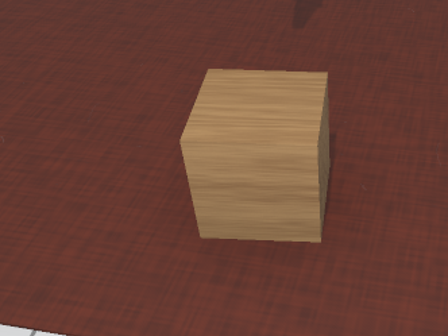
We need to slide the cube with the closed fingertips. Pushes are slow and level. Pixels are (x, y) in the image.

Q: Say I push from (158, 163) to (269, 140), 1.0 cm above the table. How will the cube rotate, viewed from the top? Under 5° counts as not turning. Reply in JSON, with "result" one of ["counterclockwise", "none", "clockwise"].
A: {"result": "clockwise"}
